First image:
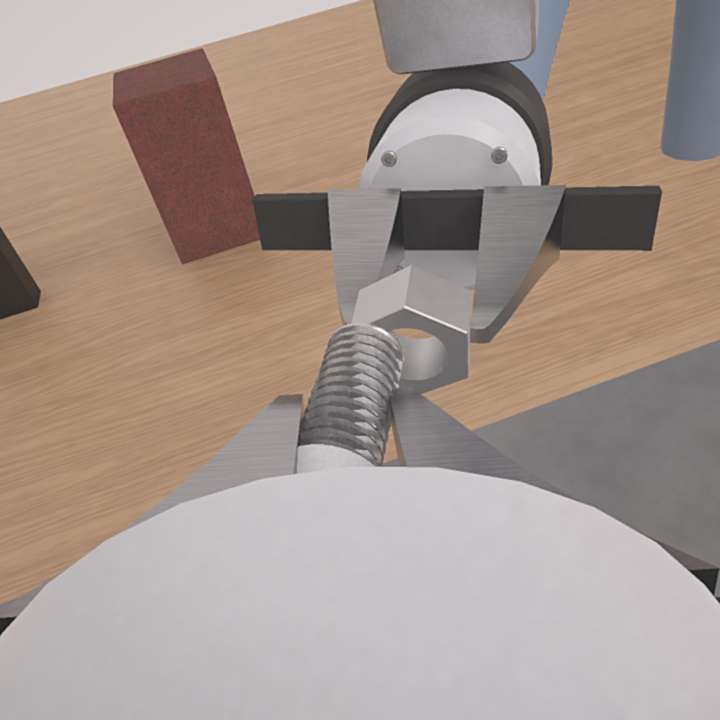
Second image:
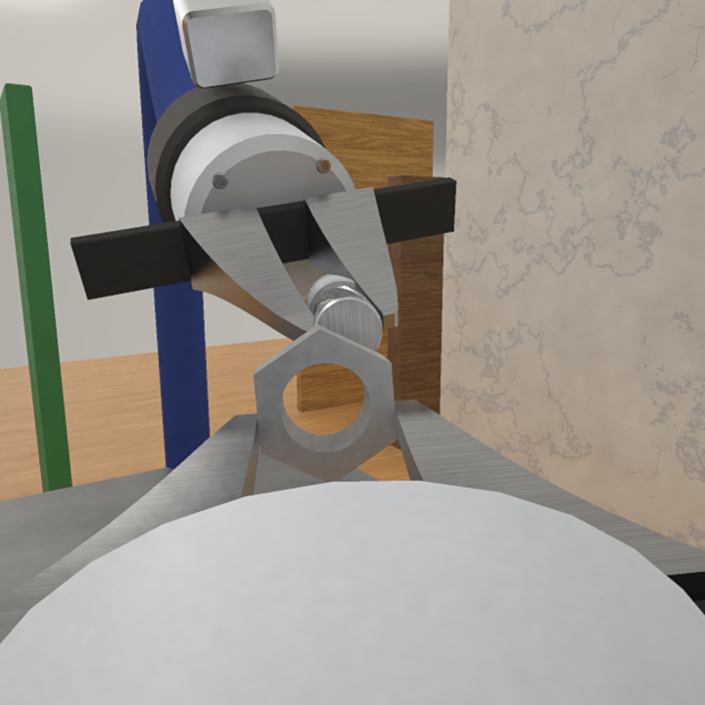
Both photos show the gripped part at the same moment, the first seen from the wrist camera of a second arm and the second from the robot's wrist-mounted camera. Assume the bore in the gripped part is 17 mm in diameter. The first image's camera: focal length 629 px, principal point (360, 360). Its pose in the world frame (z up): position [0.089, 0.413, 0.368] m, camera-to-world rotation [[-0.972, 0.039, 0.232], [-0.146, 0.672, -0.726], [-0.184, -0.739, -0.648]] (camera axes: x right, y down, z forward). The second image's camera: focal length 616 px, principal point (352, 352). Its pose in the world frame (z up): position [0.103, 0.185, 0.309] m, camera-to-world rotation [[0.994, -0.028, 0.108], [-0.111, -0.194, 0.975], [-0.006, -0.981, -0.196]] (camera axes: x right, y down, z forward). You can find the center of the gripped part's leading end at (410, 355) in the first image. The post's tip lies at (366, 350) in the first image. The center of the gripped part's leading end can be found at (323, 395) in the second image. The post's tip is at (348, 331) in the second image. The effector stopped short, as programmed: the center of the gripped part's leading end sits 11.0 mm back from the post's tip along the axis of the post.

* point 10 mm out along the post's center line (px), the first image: (374, 319)
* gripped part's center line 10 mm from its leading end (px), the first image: (414, 324)
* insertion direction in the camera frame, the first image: [-0.19, 0.68, -0.71]
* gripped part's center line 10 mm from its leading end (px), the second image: (325, 404)
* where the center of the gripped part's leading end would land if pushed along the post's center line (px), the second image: (322, 382)
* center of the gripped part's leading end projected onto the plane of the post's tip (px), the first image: (403, 390)
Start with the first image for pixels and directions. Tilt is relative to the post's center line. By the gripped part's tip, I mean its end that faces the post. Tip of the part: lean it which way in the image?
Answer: Left
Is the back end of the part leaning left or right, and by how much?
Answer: Left, 2°
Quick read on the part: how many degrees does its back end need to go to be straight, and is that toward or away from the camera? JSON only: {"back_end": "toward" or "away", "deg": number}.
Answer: {"back_end": "away", "deg": 4}
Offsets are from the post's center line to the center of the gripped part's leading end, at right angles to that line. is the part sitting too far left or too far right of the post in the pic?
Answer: too far right
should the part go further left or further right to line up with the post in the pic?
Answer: further left
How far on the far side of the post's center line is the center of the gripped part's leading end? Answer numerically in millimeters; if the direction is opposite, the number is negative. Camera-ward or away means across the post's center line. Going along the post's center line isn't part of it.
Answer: +9
